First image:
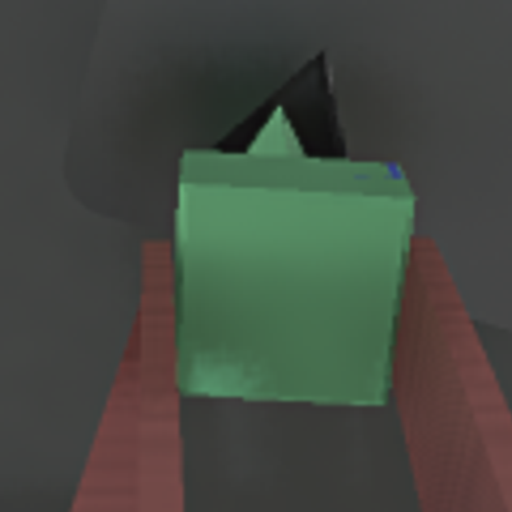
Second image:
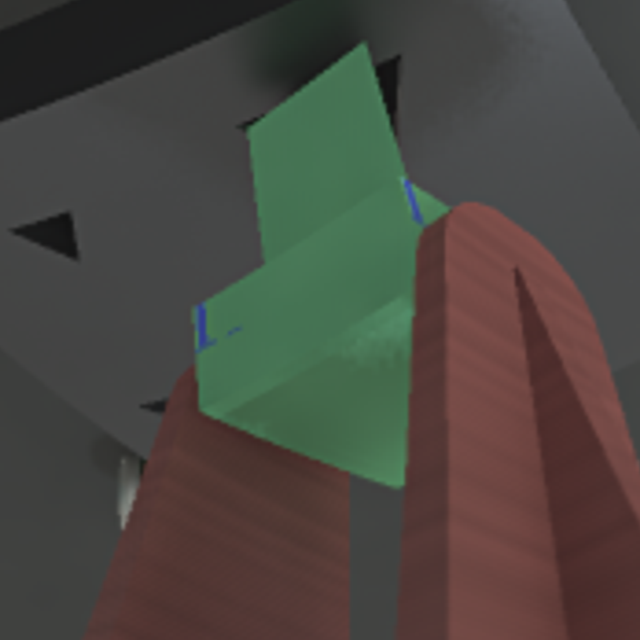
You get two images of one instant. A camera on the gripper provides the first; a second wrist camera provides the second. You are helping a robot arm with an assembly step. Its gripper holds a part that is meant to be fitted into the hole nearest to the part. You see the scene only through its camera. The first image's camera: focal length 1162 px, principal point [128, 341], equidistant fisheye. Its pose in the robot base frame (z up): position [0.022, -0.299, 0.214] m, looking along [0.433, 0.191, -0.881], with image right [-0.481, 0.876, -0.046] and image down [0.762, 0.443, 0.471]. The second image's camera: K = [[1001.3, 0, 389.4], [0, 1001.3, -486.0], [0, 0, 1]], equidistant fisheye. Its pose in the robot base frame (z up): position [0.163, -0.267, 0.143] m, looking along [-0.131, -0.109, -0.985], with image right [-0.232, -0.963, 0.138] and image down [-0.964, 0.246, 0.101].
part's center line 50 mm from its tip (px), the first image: [288, 298]
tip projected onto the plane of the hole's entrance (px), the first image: [272, 169]
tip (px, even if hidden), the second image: [335, 105]
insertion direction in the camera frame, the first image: [0.05, -0.47, 0.88]

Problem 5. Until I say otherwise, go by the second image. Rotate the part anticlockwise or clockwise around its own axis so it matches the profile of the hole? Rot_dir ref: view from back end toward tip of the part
clockwise

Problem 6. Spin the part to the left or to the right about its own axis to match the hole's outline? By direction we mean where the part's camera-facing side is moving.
right

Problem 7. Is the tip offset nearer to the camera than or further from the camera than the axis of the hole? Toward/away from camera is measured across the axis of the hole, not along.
nearer

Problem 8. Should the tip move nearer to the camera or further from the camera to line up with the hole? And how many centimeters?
further, 0.7 cm
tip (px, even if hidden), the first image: [274, 176]
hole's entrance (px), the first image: [295, 134]
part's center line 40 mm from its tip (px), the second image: [390, 324]
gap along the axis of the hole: 0.4 cm
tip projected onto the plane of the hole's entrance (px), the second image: [332, 90]
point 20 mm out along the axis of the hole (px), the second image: [361, 220]

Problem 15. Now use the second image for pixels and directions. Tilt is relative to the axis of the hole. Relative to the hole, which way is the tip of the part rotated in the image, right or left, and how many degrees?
Left, 3 degrees

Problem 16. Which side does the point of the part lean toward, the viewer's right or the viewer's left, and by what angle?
The viewer's left, 3°
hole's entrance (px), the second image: [345, 125]
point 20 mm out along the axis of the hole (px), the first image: [307, 175]
